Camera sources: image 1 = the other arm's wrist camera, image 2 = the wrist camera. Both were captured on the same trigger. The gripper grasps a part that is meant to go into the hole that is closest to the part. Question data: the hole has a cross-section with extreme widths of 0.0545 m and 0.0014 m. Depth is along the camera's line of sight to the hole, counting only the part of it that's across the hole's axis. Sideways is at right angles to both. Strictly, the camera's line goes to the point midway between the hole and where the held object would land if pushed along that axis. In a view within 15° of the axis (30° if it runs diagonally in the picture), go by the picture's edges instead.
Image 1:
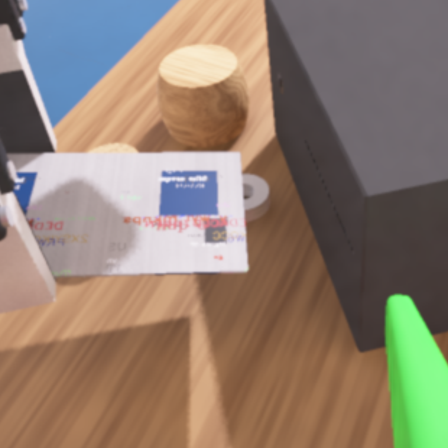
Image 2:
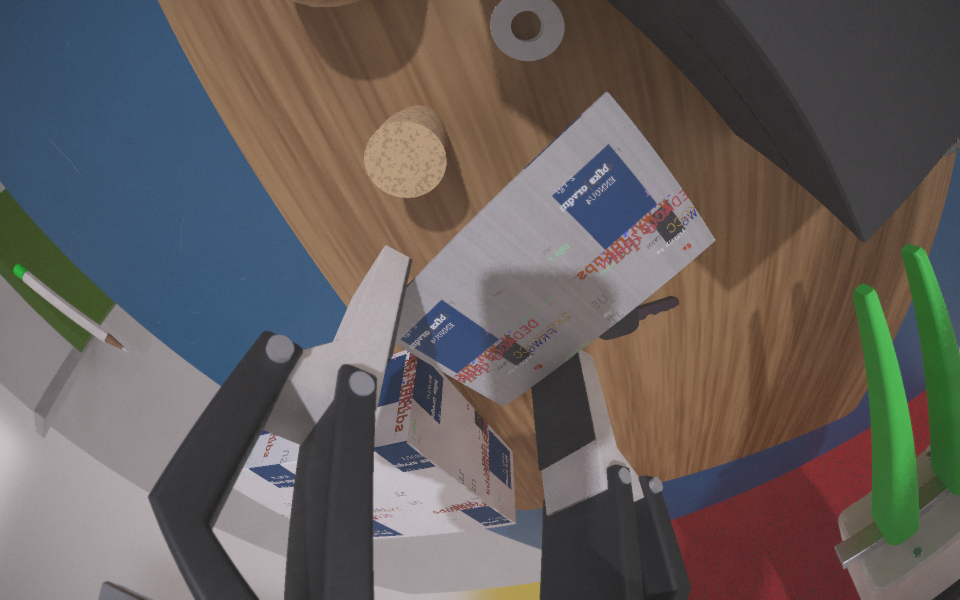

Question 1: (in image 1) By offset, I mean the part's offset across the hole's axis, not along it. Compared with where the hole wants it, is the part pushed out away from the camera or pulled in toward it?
Pushed out
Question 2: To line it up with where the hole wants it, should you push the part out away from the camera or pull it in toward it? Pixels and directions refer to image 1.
Pull in
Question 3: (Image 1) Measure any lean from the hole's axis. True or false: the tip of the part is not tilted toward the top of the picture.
True
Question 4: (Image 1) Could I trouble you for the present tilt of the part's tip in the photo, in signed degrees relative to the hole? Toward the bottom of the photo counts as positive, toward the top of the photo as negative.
+10.9°
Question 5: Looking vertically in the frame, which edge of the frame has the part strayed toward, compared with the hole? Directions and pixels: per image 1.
The top edge
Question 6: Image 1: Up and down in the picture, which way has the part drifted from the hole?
Up
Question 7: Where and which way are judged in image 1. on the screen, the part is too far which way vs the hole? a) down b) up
b
